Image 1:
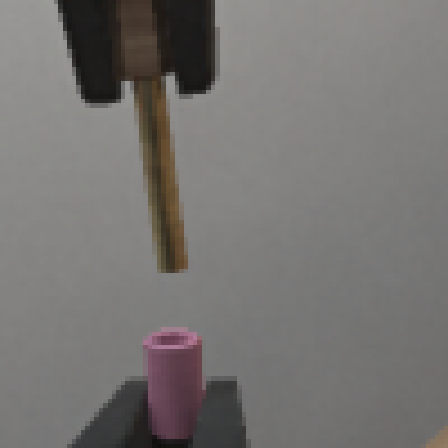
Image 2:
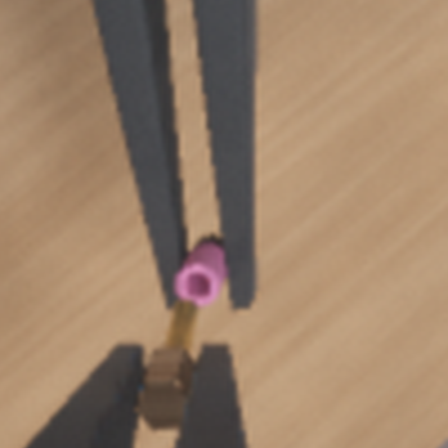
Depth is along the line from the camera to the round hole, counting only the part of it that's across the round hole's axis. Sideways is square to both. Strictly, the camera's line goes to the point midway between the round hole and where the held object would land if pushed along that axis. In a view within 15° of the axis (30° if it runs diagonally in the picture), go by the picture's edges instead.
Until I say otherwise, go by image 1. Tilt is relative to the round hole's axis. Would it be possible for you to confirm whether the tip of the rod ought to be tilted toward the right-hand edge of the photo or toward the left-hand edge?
It ought to be tilted toward the left-hand edge.
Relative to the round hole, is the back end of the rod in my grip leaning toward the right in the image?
No
